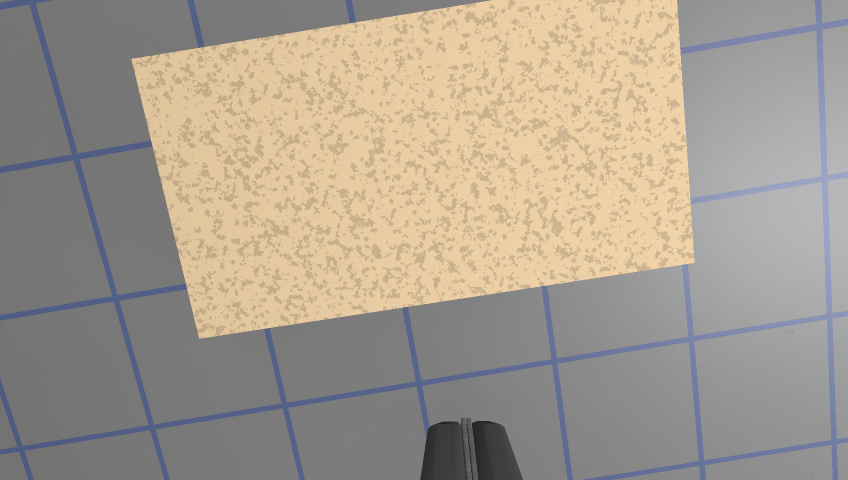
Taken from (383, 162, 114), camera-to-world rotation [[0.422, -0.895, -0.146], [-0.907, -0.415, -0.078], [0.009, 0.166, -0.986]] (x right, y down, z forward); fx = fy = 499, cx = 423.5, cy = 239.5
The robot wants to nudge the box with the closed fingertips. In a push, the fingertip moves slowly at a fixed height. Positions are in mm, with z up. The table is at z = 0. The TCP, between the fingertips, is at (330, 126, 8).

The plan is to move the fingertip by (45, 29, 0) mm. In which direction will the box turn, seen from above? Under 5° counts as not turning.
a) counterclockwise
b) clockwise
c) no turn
c

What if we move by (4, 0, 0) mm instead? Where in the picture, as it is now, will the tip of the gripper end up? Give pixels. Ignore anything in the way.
(472, 420)
